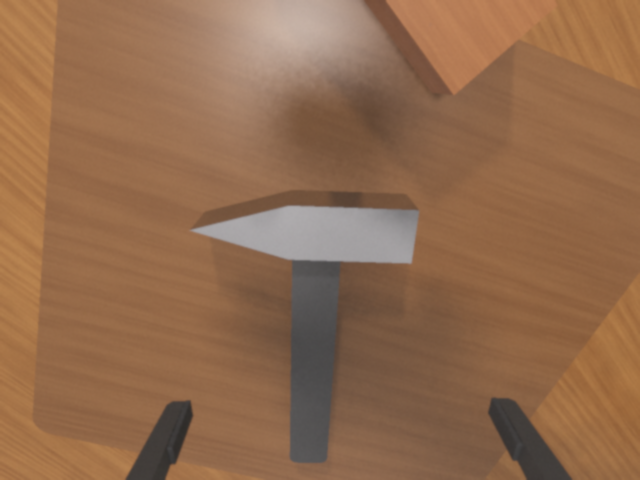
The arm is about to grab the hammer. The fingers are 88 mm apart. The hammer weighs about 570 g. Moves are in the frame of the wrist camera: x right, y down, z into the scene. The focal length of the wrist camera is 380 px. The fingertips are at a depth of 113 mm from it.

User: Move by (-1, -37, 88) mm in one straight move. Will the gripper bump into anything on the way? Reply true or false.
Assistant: false

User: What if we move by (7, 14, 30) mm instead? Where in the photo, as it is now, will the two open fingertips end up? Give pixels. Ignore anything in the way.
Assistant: (237, 410) and (471, 407)
